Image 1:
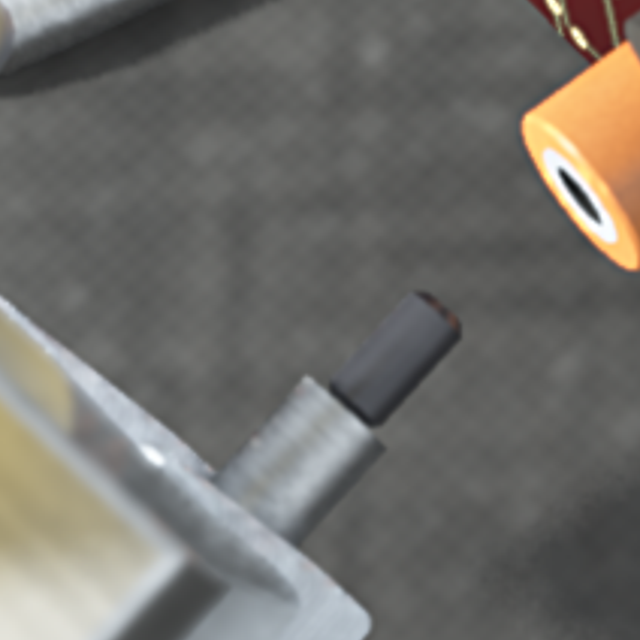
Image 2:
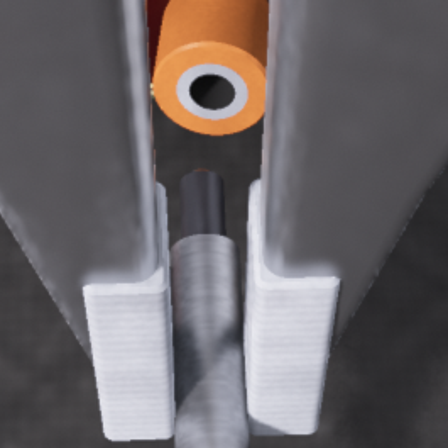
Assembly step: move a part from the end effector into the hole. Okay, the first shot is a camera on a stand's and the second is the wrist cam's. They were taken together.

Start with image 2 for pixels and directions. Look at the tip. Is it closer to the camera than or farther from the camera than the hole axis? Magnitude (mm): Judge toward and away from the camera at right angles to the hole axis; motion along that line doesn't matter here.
1.2 mm farther
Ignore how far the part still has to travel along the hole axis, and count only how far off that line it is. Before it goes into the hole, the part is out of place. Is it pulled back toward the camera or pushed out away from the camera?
Pushed out
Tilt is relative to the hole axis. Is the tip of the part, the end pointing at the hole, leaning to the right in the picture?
No
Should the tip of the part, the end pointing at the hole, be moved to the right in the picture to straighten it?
Yes
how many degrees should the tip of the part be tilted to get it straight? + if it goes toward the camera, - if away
-8°
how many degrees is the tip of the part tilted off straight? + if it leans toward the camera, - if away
+8°
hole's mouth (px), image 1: [580, 195]
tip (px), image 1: [443, 307]
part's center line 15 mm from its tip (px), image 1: [311, 450]
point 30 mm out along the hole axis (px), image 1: [273, 426]
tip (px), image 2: [201, 178]
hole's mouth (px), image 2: [212, 92]
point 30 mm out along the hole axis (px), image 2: [188, 270]
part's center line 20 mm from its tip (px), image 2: [207, 318]
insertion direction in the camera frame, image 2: [0.09, -0.85, 0.52]
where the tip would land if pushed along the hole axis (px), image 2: [211, 99]
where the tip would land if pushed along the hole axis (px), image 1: [581, 202]
